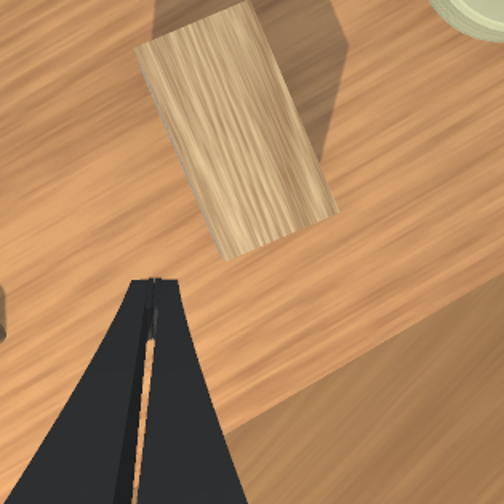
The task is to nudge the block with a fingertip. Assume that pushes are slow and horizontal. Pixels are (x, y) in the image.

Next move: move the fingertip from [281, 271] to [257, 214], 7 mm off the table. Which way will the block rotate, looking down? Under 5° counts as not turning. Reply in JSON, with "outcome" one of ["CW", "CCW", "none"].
{"outcome": "none"}
